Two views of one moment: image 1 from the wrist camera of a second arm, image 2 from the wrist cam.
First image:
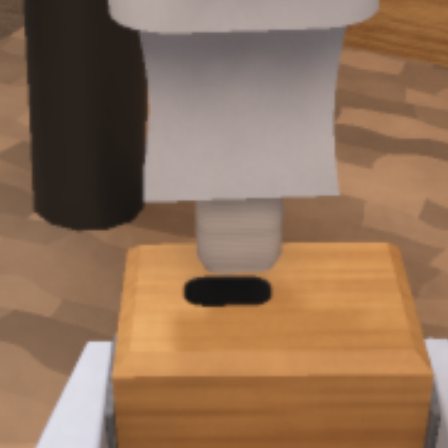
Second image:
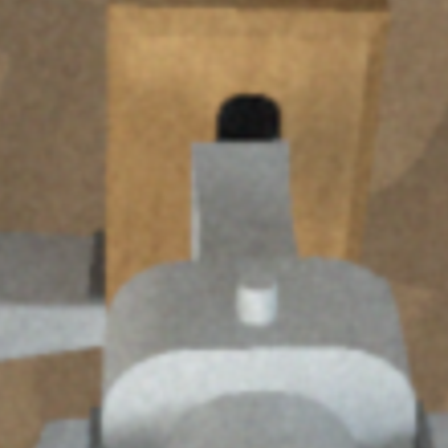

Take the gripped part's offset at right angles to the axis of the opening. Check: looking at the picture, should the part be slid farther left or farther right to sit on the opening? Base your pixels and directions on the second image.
Farther right
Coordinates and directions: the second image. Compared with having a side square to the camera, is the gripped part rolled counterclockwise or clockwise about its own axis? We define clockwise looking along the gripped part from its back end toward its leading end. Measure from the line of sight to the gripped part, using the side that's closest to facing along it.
Clockwise
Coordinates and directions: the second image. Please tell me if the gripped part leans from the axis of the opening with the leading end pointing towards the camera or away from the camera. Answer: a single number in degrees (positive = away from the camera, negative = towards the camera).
0
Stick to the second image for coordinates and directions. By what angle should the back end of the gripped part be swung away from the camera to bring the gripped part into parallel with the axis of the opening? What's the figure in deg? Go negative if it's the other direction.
0
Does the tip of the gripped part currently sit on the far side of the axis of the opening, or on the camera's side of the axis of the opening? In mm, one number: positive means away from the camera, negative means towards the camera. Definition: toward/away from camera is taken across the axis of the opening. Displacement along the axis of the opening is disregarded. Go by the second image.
+1.2
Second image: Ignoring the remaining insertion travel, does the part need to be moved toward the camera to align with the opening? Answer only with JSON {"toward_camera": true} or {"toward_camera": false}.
{"toward_camera": true}
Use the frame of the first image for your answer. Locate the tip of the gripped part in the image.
(238,262)
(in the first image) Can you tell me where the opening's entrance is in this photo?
(227,291)
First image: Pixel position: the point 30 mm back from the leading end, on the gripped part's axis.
(239,29)
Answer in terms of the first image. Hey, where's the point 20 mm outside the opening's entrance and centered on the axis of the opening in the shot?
(227,151)
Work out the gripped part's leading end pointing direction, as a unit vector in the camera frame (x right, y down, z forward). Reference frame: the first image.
[0.02, 0.82, 0.57]
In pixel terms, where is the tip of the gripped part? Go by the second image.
(234,181)
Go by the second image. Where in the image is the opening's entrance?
(247,142)
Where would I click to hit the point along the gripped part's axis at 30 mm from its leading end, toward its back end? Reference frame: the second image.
(247,360)
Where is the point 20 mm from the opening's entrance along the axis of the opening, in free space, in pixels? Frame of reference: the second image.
(256,250)
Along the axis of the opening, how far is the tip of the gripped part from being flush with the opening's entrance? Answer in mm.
5.4 mm
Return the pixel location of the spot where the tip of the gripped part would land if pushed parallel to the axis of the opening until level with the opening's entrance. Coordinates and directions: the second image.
(232,154)
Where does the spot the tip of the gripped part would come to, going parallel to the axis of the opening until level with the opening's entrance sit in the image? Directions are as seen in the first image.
(238,297)
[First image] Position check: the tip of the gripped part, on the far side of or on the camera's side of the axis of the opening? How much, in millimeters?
Camera's side, 1.4 mm
